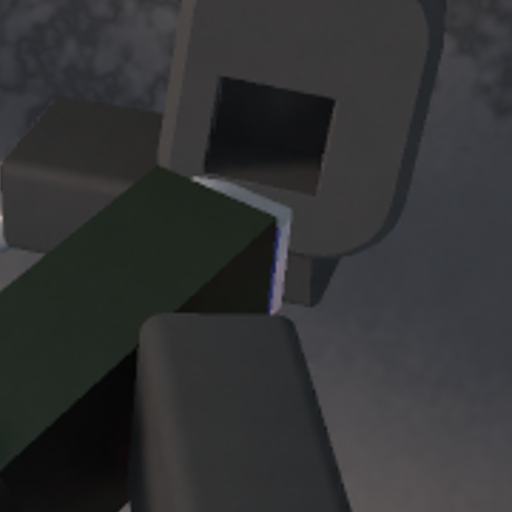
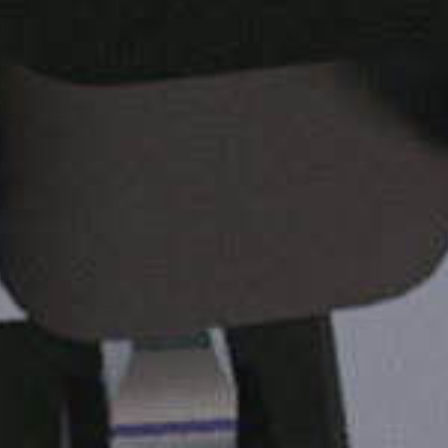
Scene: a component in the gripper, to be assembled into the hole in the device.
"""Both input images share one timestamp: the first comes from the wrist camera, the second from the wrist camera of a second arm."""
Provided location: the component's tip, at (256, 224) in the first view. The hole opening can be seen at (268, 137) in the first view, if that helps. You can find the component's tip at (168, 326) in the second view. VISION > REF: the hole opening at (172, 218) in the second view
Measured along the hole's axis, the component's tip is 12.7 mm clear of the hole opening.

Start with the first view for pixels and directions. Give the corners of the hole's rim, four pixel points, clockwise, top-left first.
(219, 76), (336, 100), (316, 197), (203, 173)
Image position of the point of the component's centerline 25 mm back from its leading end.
(60, 401)
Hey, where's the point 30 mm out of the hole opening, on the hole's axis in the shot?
(217, 364)
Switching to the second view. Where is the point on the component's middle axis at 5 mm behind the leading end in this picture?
(167, 392)
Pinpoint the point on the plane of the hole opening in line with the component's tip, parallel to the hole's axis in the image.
(171, 211)
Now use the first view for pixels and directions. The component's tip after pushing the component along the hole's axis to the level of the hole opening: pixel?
(275, 138)
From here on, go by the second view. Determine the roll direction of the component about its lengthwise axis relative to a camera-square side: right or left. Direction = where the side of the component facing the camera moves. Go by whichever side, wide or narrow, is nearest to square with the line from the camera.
Right
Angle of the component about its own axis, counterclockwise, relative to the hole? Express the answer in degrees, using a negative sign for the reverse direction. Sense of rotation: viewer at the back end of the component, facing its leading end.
+3
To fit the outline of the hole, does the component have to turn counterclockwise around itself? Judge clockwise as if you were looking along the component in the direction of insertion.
No
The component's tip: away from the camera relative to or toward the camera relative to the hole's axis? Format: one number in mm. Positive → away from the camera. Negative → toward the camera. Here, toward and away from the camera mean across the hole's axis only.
+0.6
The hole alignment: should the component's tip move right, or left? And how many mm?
Right, 0.1 mm
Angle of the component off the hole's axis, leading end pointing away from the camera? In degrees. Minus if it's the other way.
+24
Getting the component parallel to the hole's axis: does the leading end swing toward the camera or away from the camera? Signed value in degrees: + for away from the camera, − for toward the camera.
-24
